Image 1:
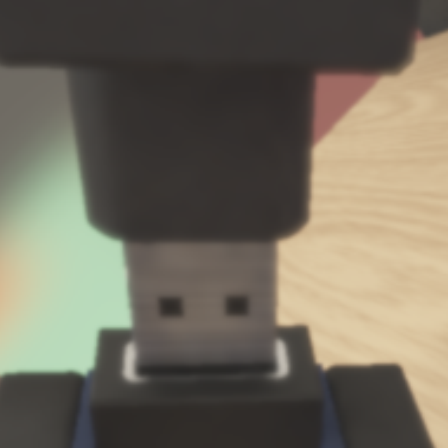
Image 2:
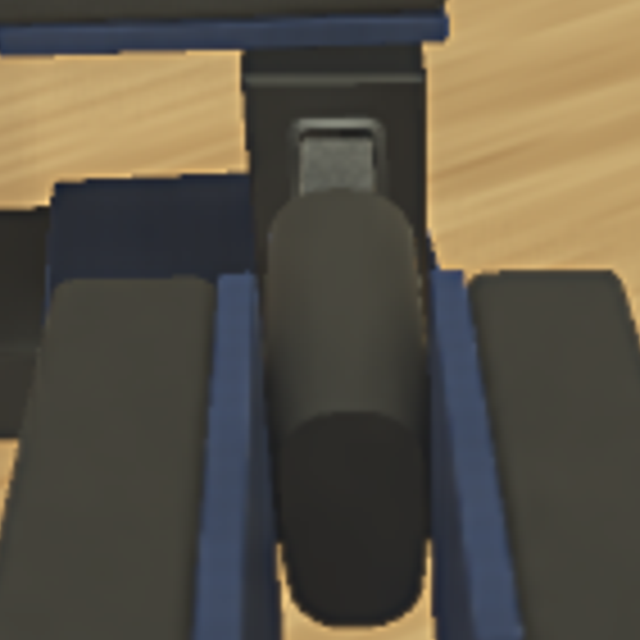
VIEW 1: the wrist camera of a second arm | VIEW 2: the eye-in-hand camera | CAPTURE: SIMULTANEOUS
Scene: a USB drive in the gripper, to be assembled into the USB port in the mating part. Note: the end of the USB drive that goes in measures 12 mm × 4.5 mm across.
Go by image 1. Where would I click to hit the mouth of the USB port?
x=206, y=359

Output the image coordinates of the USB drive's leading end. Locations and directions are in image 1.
x=206, y=351

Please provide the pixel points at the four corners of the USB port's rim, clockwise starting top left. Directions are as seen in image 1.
x=134, y=345, x=275, y=342, x=280, y=373, x=132, y=377

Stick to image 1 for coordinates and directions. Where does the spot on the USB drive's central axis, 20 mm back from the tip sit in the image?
x=195, y=111

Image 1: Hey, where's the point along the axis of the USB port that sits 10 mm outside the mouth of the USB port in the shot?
x=201, y=252

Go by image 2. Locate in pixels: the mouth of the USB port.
x=340, y=216

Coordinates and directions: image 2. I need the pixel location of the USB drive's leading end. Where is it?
x=340, y=221

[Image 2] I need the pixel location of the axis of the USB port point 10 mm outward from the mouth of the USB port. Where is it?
x=343, y=289

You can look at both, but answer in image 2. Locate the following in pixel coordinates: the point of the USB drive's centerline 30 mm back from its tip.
x=352, y=480

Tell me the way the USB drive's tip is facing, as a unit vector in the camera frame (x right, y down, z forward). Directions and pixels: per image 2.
[-0.13, -0.63, 0.77]

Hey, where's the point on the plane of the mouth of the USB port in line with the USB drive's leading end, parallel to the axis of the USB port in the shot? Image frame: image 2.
x=340, y=216

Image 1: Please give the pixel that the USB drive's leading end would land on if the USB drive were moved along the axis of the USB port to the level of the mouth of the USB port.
x=206, y=359

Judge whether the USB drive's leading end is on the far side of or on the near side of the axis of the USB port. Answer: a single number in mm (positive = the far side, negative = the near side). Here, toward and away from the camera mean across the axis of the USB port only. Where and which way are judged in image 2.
0.0
